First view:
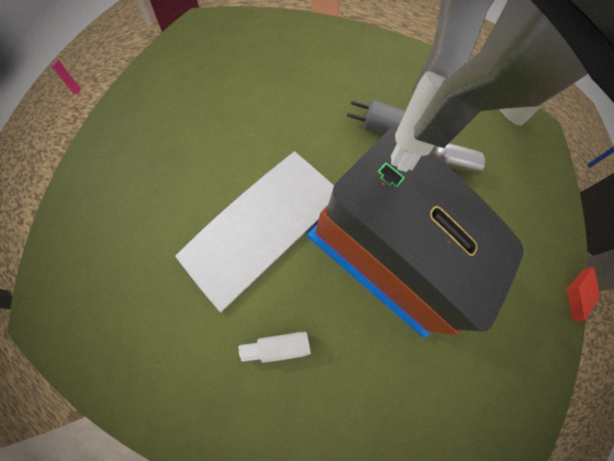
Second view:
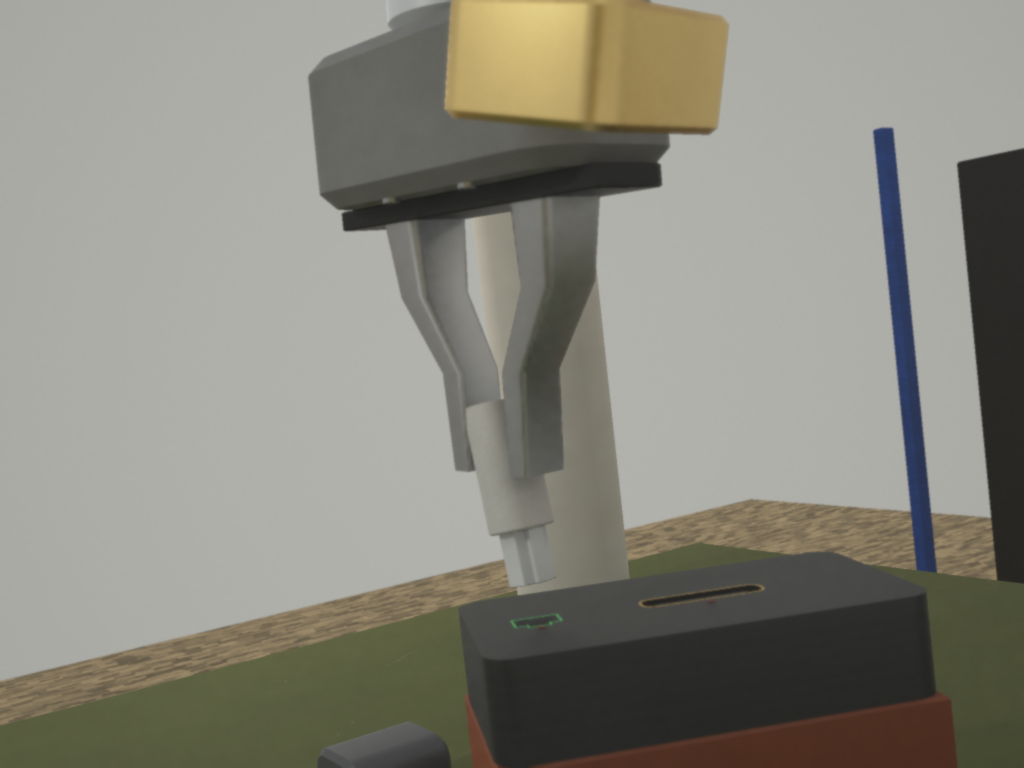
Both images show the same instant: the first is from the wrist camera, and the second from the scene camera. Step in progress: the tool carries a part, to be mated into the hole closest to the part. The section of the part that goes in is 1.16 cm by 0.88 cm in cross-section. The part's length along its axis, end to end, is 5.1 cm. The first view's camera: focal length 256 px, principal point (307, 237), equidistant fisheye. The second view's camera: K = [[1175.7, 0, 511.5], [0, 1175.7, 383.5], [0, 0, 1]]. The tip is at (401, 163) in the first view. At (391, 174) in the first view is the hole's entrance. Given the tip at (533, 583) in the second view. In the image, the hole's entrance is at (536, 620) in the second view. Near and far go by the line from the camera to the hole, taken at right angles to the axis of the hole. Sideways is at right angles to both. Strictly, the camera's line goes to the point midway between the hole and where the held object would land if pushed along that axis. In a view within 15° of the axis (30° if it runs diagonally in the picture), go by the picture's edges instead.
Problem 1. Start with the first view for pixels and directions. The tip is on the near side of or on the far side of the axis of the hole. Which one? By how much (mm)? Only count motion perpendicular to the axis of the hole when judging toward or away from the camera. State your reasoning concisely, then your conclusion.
The first view: tip at (401, 163), hole at (391, 174)
The second view: tip at (533, 583), hole at (536, 620)
Let g be the gap along the axis, d the offset away from the first view's camera, and s the offset to the right in the first view
s ≈ 1.0 mm
In the first view it looks 8.1 mm out along the axis: 0.59 g + 0.81 d = 8.1
In the second view it looks 10.3 mm out along the axis: 0.97 g + 0.24 d + 0.06 s = 10.3
Solving: g = 9.9 mm, d = 2.8 mm
Answer: Far side, 2.8 mm

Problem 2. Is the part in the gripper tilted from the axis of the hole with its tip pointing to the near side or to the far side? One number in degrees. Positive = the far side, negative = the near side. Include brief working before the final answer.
If it were straight, the part would be seen about 40° from end-on
It's seen about 49° from end-on
Its tail end leans 49 - 40 = 9° to the far side, so its tip points to the near side
Answer: -9

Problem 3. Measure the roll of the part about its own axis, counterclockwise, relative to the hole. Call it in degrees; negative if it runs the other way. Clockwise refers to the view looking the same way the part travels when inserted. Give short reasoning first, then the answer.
Across its tip, its midline runs from (391, 160) to (411, 166)
Matched to the hole, that would run from (392, 156) to (410, 169)
So it's rolled about 31° counterclockwise
Answer: +31
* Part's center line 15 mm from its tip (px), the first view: (412, 143)
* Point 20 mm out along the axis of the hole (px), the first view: (404, 154)
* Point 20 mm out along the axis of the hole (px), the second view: (528, 549)
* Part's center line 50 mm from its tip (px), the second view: (496, 406)
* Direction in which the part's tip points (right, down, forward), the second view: [0.21, 0.97, -0.10]
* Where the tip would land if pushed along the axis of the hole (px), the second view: (537, 618)
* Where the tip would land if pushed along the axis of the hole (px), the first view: (395, 172)
